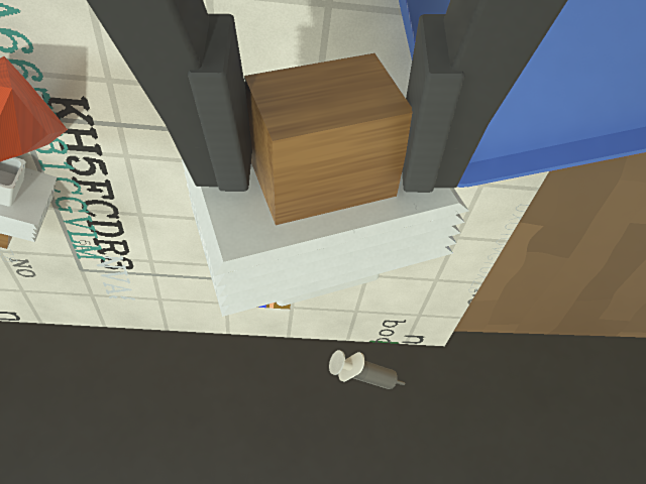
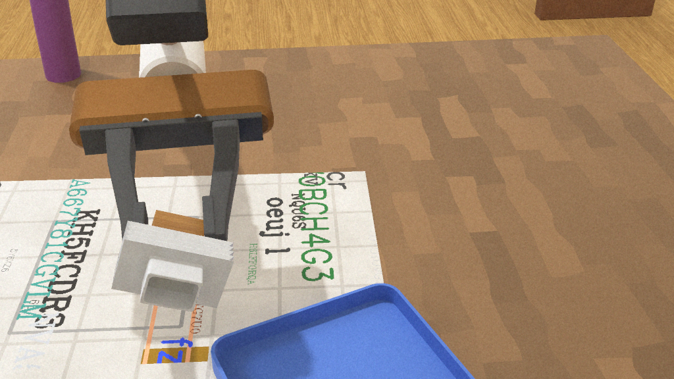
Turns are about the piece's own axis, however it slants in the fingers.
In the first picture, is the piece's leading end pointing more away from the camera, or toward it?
away
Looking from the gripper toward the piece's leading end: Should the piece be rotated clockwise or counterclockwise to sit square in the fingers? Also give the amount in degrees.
clockwise, 20°
